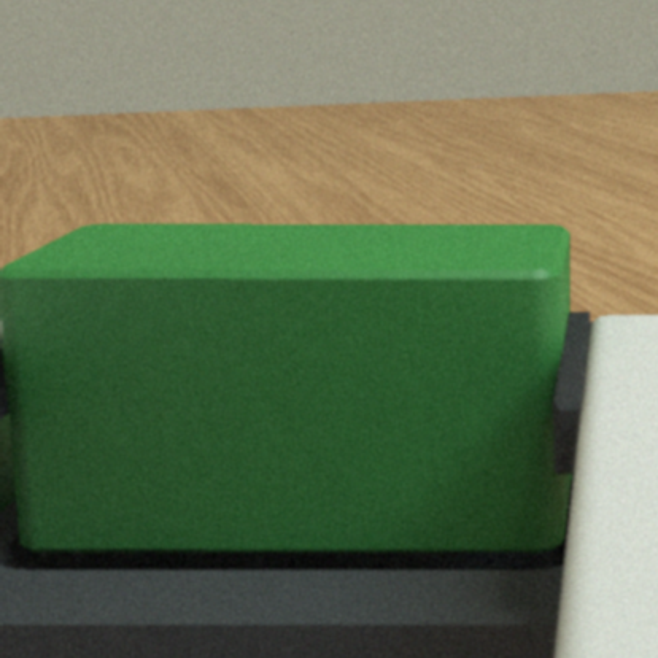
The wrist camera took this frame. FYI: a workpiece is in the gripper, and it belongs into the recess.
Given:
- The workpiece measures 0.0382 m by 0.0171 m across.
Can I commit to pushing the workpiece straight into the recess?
Yes. It's lined up and straight, so push it straight in.

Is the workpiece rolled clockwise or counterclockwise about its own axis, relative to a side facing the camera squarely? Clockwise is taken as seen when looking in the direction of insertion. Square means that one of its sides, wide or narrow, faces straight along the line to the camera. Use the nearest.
Clockwise
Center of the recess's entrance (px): [311, 514]
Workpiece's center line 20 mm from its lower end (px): [302, 247]
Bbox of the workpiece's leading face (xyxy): [22, 469, 566, 552]
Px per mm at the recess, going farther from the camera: 5.0
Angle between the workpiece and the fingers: 92°
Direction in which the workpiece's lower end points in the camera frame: [0.00, 0.98, 0.20]

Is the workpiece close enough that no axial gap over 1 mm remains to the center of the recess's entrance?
Yes
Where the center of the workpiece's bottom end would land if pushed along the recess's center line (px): [314, 510]
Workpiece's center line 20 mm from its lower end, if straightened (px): [301, 247]
